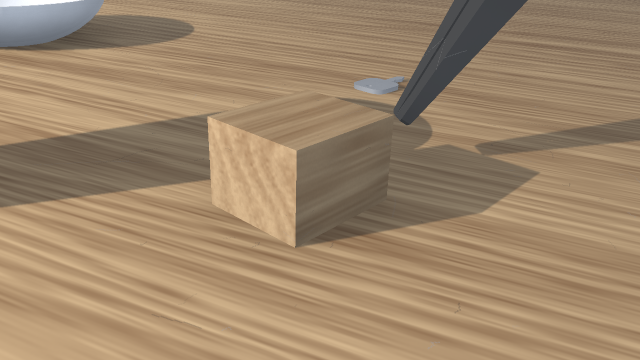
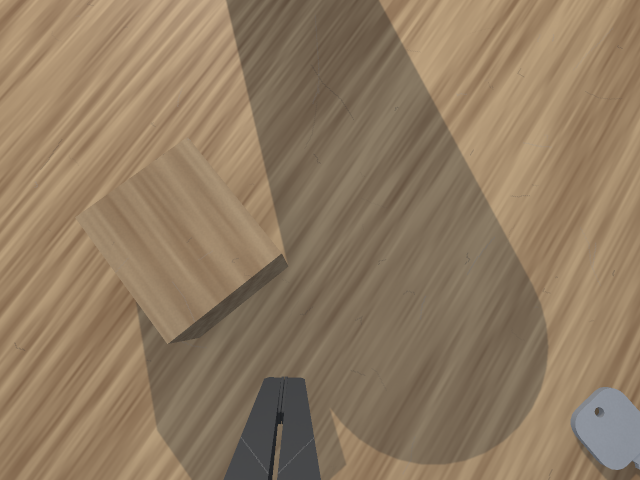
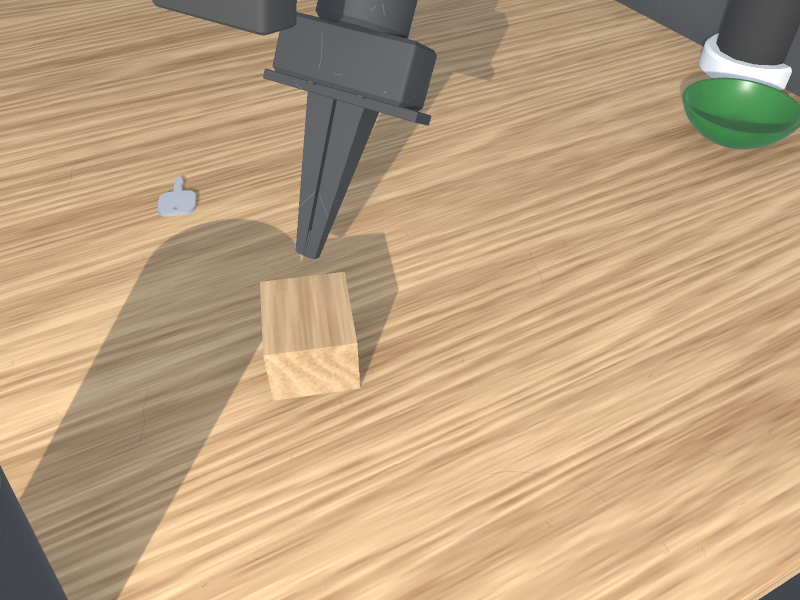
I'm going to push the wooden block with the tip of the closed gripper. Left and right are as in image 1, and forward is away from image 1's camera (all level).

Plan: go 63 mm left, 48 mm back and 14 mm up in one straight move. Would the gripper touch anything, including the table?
Yes.
